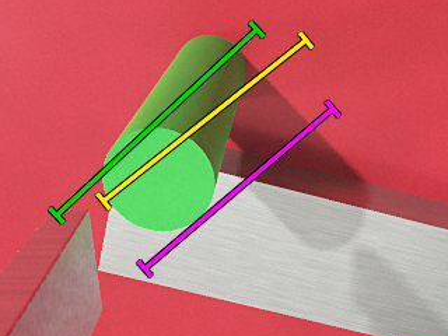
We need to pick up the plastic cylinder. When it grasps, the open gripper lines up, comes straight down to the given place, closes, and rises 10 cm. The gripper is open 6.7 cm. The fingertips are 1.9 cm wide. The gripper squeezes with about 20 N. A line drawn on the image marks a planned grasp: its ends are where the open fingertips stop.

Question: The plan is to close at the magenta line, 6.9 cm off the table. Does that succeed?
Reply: No.
